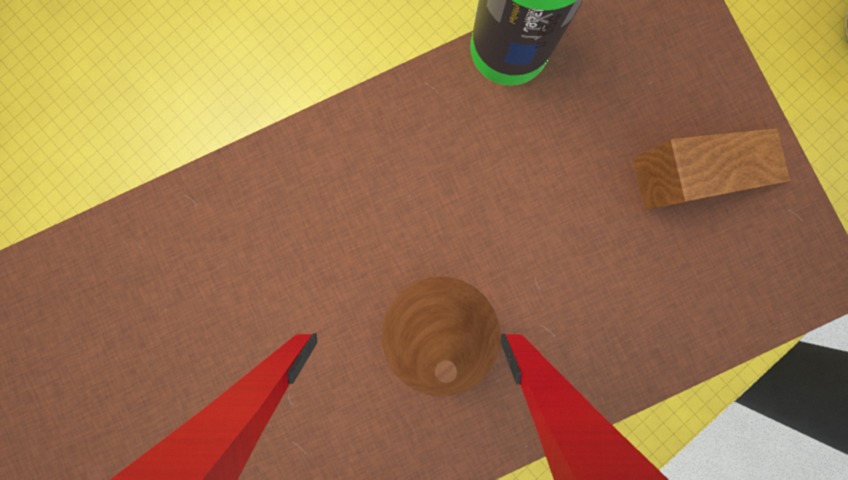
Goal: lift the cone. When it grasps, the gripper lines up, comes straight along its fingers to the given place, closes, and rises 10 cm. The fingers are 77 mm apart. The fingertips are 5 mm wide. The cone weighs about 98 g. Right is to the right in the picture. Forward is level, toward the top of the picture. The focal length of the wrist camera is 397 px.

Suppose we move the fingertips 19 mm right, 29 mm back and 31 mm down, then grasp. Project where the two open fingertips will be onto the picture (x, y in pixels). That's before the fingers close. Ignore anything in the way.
(373, 385) and (529, 385)

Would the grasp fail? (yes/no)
yes

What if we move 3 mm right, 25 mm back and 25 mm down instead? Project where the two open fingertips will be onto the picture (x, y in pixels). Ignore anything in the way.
(338, 381) and (498, 381)

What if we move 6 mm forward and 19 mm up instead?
(303, 332) and (509, 332)

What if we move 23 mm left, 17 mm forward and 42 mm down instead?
(298, 288) and (443, 288)

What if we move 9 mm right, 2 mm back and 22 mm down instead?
(349, 331) and (511, 331)

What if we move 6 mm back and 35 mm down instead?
(337, 336) and (488, 336)

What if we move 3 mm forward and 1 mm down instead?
(318, 329) and (499, 329)

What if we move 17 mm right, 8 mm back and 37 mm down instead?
(371, 338) and (521, 338)
